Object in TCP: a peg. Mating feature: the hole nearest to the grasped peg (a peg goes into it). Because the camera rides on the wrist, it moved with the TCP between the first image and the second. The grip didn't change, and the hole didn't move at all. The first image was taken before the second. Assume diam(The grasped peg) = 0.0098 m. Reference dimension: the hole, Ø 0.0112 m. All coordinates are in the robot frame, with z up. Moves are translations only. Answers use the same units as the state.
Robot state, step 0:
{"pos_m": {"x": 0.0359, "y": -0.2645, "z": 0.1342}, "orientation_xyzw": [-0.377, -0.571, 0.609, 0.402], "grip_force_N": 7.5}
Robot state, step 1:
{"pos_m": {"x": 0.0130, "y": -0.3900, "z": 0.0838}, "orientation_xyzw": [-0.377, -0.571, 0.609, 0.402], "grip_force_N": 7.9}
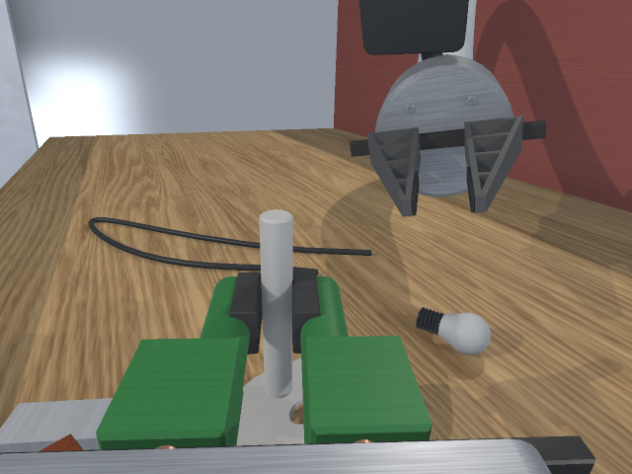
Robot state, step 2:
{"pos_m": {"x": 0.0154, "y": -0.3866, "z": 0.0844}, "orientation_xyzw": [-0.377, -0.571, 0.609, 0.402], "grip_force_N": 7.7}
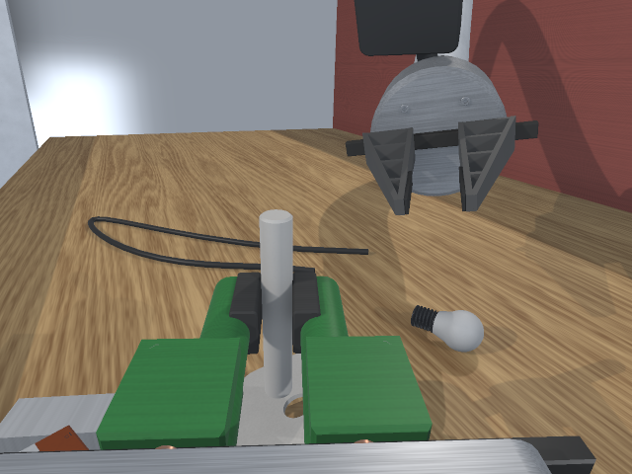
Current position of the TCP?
{"x": 0.0154, "y": -0.3866, "z": 0.0844}
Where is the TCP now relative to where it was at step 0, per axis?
{"x": -0.0205, "y": -0.1221, "z": -0.0498}
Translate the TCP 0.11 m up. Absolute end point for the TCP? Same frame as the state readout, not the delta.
{"x": 0.0154, "y": -0.3866, "z": 0.1944}
